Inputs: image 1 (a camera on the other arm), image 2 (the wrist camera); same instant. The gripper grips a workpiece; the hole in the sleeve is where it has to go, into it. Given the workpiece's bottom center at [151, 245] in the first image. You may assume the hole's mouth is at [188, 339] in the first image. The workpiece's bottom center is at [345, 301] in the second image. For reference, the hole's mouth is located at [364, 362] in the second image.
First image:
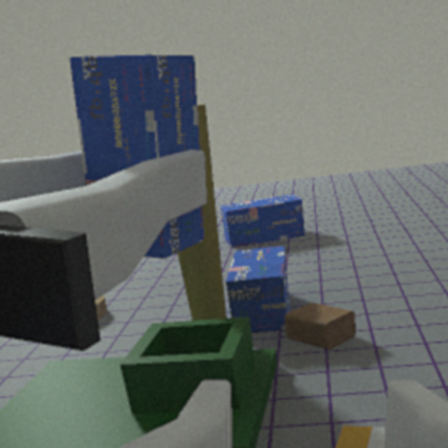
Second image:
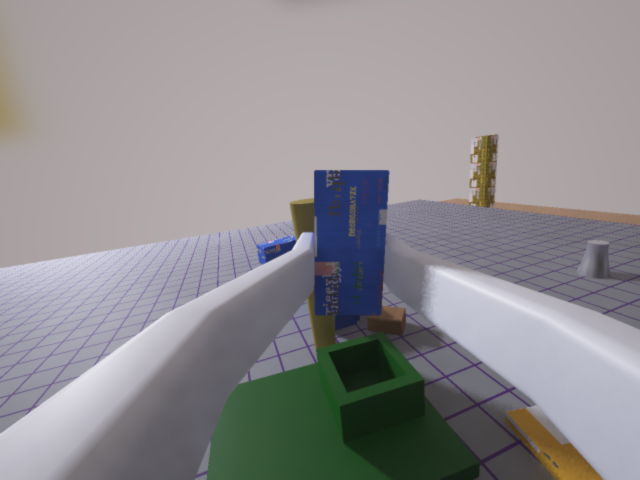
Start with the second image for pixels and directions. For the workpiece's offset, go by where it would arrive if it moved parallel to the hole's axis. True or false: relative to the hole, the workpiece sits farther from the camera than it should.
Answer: False
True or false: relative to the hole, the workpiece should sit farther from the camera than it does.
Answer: True
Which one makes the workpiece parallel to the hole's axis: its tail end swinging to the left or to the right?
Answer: left
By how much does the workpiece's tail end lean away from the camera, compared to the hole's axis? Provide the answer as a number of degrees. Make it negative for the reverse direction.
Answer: 2
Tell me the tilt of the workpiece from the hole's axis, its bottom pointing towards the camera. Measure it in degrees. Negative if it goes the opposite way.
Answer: 2
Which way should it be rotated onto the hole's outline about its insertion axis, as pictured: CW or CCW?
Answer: CCW
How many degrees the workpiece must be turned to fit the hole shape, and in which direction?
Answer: 15° counterclockwise
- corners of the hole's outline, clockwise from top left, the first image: [161, 327], [233, 322], [219, 352], [138, 357]
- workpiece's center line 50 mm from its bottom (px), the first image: [137, 89]
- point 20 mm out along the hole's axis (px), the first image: [179, 288]
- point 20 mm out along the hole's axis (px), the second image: [361, 328]
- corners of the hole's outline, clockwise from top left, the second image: [327, 352], [378, 338], [407, 374], [347, 392]
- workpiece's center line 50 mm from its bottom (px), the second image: [347, 193]
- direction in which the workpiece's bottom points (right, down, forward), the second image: [0.00, 0.97, 0.23]
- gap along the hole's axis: 36 mm
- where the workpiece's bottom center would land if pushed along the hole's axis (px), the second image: [350, 366]
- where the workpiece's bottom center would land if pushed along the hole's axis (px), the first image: [169, 340]
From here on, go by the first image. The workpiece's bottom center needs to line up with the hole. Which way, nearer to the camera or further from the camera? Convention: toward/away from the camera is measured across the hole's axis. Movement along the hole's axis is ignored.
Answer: nearer
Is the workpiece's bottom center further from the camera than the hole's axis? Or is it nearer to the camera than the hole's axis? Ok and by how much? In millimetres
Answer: further, 2 mm
